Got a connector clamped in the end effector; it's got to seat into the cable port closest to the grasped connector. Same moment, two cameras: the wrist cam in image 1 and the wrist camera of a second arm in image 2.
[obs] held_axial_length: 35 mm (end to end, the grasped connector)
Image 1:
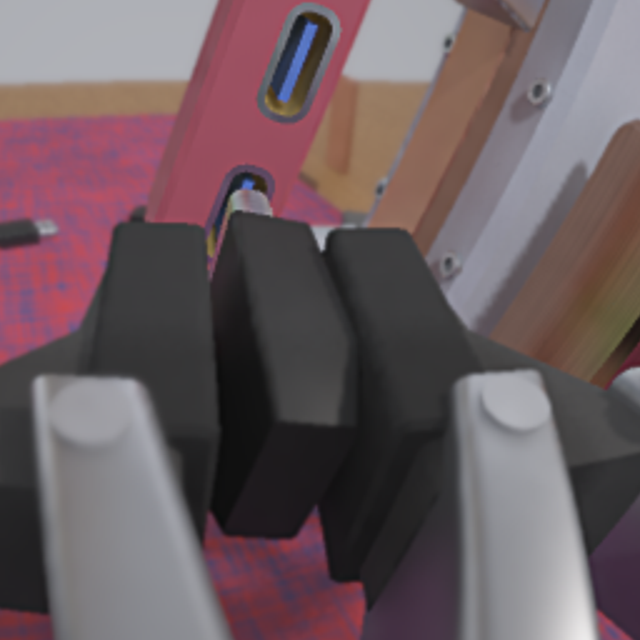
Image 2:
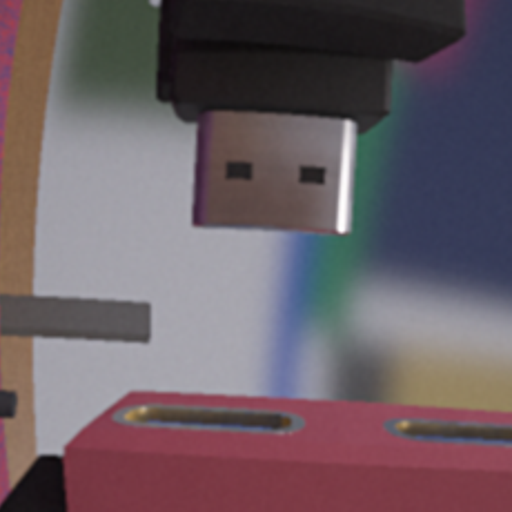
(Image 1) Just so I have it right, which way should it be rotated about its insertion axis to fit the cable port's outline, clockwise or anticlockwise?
Clockwise
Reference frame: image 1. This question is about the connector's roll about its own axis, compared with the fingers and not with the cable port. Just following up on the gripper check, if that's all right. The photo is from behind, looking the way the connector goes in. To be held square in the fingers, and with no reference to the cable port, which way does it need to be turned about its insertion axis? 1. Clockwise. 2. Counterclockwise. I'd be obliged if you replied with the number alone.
2
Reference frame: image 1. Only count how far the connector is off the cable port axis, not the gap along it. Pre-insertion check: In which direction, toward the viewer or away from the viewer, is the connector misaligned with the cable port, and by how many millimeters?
Toward the viewer, 5.3 mm
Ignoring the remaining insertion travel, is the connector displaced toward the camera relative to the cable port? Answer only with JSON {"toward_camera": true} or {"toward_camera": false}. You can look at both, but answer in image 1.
{"toward_camera": true}
